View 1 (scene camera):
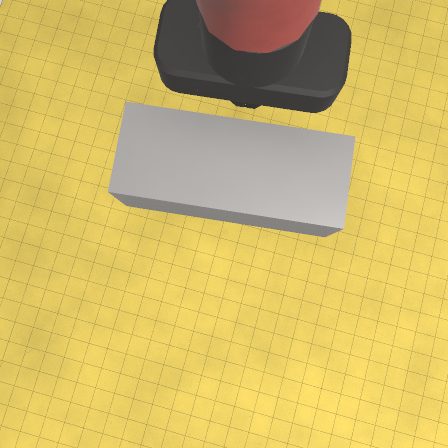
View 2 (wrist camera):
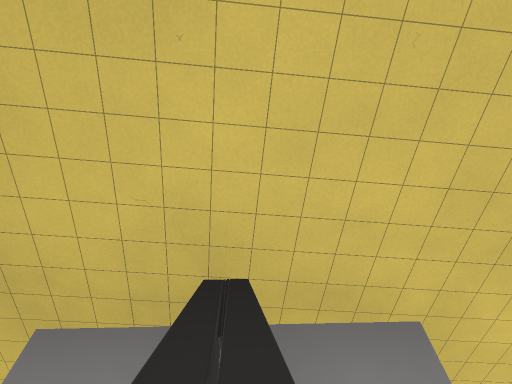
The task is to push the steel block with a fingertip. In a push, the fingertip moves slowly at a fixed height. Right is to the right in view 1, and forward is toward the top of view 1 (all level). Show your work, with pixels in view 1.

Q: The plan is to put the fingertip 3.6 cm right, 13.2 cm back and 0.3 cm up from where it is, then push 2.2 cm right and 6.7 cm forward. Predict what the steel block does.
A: Center of mass: (231, 173)
Path: (297, 275) to (324, 184)
Looking along the push, its line passes 6.7 cm right of the center of mass.
Pushing on the right turns it counterclockwise.
Answer: It slides, and turns counterclockwise by about 30° (seen from above).
